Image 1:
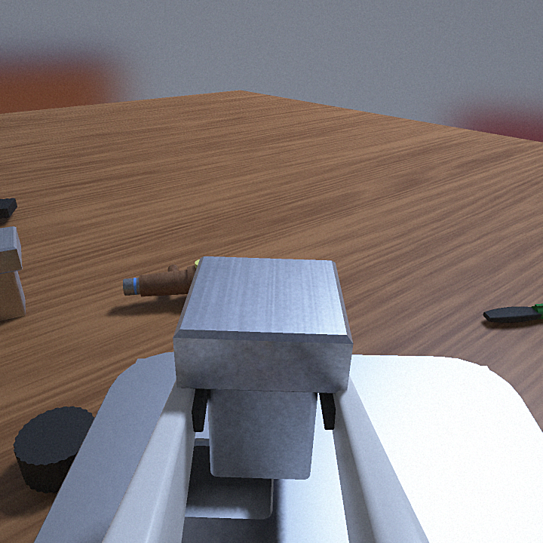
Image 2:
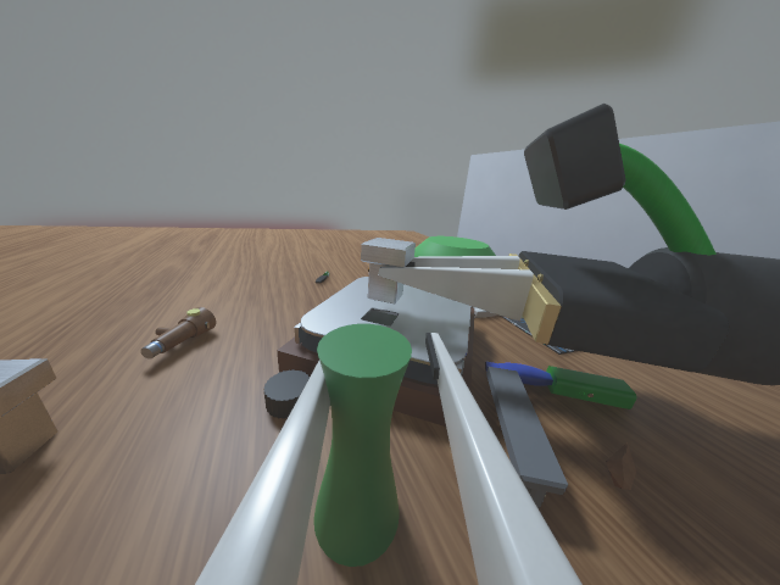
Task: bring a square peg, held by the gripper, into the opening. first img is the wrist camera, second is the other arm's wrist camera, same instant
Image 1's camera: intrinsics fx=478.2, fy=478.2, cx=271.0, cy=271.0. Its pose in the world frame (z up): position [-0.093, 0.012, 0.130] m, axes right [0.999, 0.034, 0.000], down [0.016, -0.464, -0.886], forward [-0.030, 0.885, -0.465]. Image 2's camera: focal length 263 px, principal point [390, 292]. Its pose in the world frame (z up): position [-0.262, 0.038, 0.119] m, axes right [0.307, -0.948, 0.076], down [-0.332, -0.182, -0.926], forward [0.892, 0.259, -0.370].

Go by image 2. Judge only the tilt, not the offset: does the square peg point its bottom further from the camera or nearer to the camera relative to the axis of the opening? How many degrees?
Nearer, 1°
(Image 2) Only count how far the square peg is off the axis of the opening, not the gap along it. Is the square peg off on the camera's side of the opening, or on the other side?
the other side
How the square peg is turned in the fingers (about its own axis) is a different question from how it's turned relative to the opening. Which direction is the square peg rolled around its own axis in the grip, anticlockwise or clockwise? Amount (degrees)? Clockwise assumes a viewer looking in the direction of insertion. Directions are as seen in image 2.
Clockwise, 2°
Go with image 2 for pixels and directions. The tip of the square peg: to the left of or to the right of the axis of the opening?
Right
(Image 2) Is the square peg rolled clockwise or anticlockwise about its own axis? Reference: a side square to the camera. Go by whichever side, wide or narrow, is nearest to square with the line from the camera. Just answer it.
Clockwise
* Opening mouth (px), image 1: [226, 475]
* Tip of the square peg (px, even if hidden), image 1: [262, 440]
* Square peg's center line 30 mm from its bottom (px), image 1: [264, 328]
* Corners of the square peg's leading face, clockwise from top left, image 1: [222, 407], [304, 410], [308, 479], [212, 476]
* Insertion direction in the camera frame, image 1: [0.00, 0.89, 0.46]
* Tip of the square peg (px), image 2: [385, 296]
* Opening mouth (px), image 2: [380, 316]
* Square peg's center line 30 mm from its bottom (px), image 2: [389, 255]
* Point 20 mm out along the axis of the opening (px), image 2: [382, 289]
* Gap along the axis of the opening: 12 mm
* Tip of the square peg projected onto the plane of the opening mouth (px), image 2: [384, 311]
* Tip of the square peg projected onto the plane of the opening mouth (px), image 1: [262, 476]
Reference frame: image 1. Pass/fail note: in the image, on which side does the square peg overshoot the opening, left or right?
Right
